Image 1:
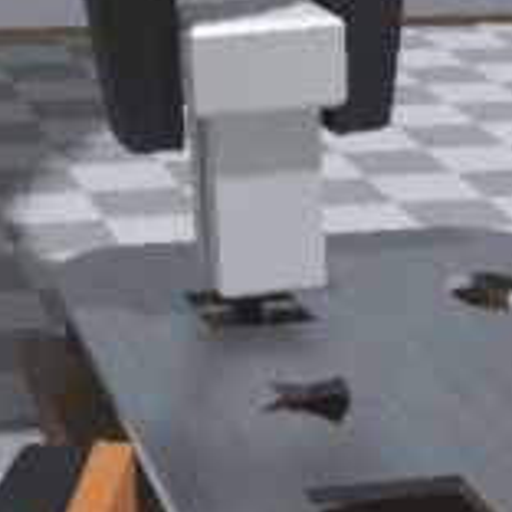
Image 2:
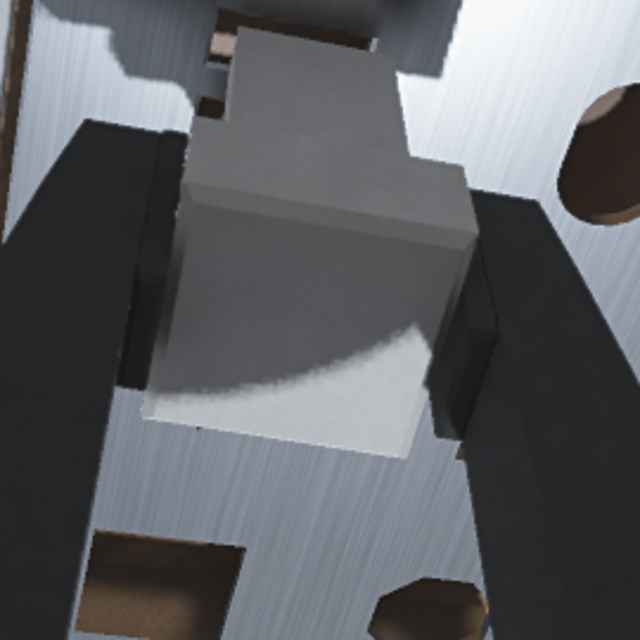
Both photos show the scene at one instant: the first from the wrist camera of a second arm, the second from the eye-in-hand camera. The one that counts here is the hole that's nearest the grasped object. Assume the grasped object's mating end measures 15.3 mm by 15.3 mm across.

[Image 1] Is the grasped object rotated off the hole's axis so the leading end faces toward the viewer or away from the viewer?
Toward
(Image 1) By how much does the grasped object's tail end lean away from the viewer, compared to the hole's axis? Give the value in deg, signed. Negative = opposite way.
1.5
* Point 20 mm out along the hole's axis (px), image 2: [287, 200]
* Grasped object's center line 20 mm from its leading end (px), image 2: [301, 208]
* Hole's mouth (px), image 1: [249, 306]
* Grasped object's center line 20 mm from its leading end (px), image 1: [254, 144]
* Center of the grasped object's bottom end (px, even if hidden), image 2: [300, 108]
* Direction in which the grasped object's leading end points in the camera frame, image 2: [-0.02, -0.51, 0.86]
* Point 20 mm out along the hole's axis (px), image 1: [251, 173]
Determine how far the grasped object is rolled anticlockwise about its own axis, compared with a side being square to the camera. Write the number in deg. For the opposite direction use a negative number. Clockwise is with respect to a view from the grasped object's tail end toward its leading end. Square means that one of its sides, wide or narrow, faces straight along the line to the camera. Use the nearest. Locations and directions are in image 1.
14.4
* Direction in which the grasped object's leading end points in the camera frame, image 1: [0.03, 0.94, 0.34]
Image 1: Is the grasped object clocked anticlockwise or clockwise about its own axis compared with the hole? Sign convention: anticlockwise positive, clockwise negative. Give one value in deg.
1.0
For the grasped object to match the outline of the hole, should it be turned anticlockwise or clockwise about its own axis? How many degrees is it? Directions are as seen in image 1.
1.0° clockwise
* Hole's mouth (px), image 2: [280, 94]
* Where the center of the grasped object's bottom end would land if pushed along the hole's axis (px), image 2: [299, 90]
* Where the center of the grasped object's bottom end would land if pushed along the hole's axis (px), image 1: [260, 304]
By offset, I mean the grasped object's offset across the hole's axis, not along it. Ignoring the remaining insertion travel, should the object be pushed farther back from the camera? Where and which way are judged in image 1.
No.
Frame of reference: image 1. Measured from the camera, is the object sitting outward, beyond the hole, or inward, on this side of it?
Outward
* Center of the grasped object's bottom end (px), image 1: [260, 279]
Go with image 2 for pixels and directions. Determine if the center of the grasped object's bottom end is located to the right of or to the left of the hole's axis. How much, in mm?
2 mm right
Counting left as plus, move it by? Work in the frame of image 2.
2 mm
